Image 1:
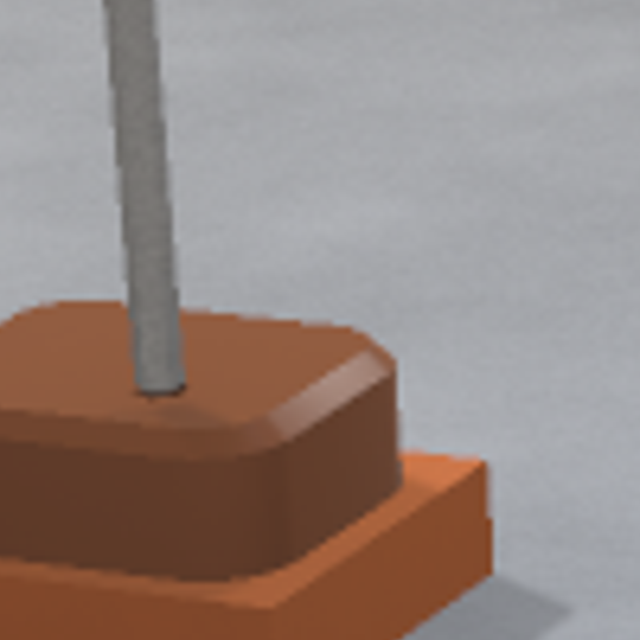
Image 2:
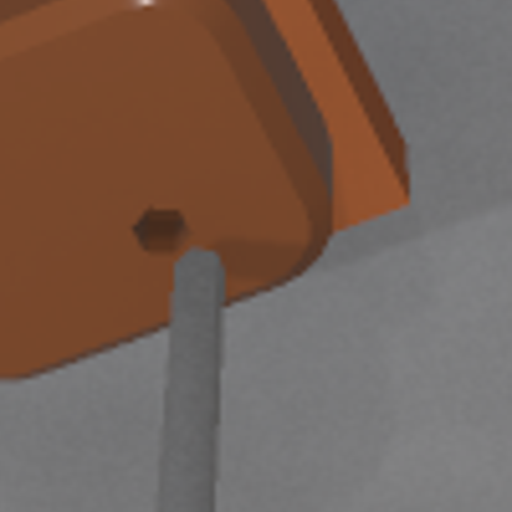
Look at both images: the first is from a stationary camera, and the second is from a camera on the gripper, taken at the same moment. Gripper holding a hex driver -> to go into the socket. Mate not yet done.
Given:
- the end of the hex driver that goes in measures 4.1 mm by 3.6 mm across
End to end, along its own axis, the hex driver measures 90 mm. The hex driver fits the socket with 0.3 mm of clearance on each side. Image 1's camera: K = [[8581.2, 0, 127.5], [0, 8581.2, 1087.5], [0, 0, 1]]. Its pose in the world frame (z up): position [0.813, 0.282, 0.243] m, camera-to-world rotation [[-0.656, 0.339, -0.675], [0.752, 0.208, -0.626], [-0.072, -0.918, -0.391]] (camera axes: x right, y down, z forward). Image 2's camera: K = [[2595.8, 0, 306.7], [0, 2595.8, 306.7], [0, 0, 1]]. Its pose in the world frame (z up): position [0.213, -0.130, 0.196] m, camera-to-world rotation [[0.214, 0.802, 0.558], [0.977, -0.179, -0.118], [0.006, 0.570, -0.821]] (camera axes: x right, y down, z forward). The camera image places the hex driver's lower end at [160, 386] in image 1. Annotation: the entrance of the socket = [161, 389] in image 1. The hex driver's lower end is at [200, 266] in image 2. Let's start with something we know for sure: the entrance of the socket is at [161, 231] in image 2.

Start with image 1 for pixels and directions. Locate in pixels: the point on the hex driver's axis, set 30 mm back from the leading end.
[131, 27]

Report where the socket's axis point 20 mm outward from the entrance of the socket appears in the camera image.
[144, 153]

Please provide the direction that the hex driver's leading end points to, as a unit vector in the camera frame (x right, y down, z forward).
[0.08, 0.92, 0.39]

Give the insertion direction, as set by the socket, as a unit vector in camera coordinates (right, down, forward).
[0.07, 0.92, 0.39]

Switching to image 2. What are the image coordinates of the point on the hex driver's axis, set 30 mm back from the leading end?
[185, 505]

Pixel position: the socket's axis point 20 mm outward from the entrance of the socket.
[150, 380]

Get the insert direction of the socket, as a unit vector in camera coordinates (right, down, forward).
[-0.01, -0.57, 0.82]

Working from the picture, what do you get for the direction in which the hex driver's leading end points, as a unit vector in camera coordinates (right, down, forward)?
[0.00, -0.57, 0.82]

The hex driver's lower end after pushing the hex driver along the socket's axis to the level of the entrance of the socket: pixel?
[200, 255]

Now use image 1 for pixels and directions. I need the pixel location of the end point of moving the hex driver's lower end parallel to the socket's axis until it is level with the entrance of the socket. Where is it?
[161, 405]

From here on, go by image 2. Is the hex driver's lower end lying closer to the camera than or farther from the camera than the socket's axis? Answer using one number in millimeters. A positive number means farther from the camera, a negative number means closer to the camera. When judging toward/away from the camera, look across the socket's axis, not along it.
2

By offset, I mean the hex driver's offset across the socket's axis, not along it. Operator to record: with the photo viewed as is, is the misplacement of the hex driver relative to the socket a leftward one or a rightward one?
Rightward

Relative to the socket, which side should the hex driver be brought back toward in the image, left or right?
Left

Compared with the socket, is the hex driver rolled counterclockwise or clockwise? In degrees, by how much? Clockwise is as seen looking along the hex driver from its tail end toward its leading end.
Unclear from this view: somewhere between 25° clockwise and 3° counterclockwise. I'd look again from closer, or from another side.

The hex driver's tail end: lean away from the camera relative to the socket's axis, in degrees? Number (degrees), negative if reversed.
0

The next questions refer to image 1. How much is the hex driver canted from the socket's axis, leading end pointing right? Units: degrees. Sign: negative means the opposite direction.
0
